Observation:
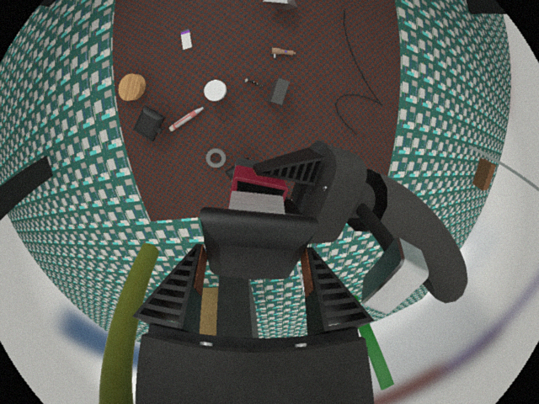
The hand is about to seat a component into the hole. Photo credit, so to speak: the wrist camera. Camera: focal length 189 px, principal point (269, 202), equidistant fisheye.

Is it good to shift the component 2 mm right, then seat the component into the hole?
No. Swing the component's tail end 7° right and 14° closer to the camera, pivoting on its leading end. Turn it 7° clockwise, as seen from its tail end. Then make that move, and guide it straight in.
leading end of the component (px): (255, 204)
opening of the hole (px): (258, 199)
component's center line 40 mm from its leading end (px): (254, 252)
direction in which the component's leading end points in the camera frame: [-0.03, -0.69, 0.72]
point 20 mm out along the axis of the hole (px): (260, 213)
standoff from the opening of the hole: 6 mm
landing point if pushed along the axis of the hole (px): (255, 200)
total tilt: 16°
